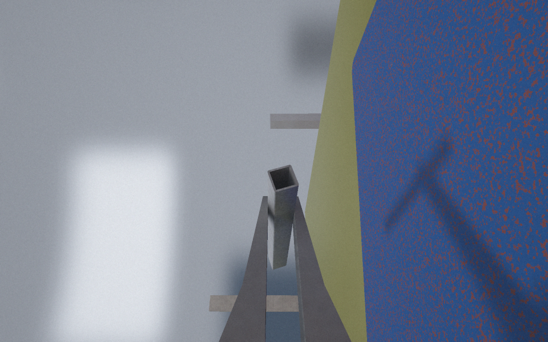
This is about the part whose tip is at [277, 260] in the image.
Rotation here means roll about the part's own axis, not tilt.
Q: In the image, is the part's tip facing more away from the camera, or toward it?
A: Away
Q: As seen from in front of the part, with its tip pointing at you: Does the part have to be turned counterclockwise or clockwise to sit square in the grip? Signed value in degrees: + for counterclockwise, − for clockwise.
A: 18
